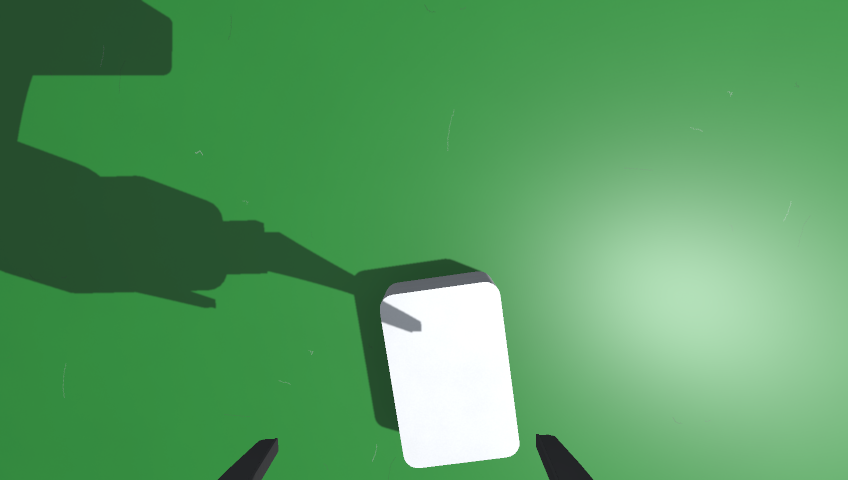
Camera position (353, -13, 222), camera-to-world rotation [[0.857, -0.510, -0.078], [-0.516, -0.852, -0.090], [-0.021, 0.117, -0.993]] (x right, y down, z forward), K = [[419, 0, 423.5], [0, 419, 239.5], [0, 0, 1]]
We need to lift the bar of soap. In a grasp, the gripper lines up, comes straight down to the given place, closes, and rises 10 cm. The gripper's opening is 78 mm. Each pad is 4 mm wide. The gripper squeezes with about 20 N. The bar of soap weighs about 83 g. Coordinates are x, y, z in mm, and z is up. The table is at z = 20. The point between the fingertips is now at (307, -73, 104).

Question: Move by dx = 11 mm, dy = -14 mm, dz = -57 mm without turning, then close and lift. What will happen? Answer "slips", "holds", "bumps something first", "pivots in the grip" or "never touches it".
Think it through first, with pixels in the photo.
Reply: Open fingertips: (362, 381) and (541, 377)
Their height above the table: 27 mm
Way in: clear.
Between the pads: nothing. They close 3 mm short of it.
Answer: never touches it

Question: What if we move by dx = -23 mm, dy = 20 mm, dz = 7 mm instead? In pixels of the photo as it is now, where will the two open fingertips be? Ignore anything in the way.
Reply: (163, 439) and (435, 435)

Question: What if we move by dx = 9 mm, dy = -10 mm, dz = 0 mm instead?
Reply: (320, 457) and (577, 454)

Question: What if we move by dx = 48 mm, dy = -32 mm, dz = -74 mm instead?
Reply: (455, 358) and (620, 354)

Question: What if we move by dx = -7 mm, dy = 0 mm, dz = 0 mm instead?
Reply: (260, 454) and (517, 450)

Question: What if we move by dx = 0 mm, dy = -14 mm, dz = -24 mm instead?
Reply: (323, 436) and (539, 433)

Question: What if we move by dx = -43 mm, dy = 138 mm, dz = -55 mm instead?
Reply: (58, 143) and (245, 137)
